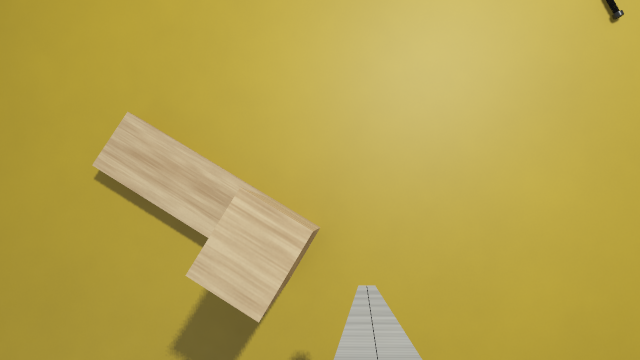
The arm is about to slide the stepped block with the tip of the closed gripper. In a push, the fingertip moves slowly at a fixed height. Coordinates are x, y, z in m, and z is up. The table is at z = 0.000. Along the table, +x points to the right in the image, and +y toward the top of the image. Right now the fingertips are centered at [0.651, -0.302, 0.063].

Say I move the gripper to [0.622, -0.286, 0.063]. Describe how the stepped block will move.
It slides along with almost no turn.

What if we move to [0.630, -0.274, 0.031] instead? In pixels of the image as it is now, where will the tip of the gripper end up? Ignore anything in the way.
[305, 214]

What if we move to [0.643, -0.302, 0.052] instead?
[340, 293]

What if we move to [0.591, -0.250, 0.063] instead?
[185, 141]

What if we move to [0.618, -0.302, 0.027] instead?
[277, 281]
